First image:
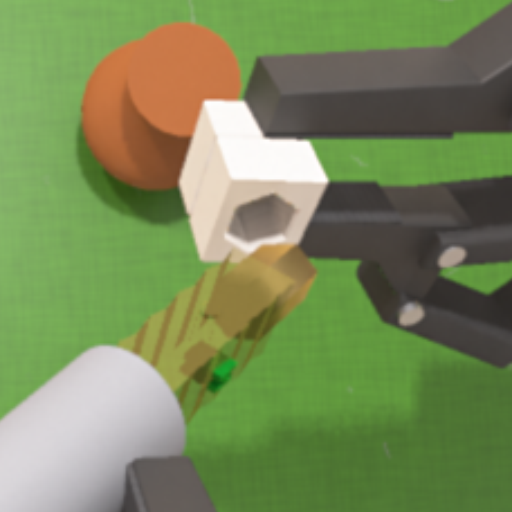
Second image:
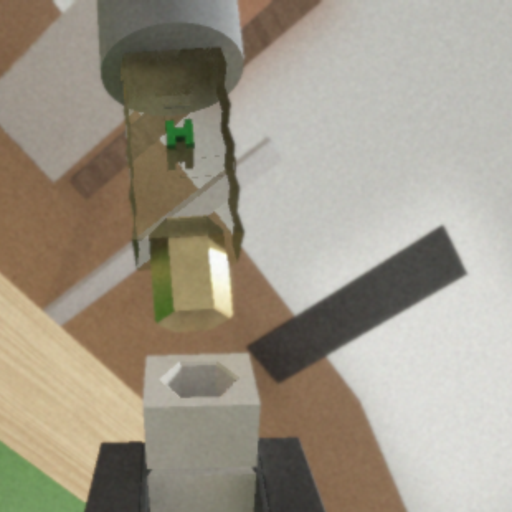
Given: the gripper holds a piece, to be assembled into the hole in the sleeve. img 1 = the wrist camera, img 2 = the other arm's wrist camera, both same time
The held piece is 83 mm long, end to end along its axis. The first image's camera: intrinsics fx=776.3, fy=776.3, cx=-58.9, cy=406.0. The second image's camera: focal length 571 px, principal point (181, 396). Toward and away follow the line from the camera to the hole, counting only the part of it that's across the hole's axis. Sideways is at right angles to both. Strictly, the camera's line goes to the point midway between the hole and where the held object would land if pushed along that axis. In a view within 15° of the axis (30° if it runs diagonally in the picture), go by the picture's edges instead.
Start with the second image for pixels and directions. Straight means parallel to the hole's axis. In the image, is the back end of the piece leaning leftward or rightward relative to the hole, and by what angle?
Leftward, 4°
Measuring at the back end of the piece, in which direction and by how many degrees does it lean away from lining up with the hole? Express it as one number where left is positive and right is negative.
+4°
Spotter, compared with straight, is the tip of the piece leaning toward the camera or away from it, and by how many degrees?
Toward the camera, 44°
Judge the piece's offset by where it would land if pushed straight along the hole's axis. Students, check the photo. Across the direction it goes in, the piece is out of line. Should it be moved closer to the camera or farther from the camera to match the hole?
Farther
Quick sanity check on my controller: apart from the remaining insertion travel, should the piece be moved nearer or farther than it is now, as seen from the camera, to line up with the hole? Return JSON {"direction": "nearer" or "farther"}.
{"direction": "farther"}
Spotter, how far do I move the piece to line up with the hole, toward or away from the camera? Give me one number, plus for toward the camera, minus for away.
-2 mm
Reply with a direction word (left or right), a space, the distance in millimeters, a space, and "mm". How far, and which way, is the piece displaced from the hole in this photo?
left 1 mm
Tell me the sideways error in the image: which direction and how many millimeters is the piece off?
Left, 1 mm
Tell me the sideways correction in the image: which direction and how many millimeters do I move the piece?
Right, 1 mm
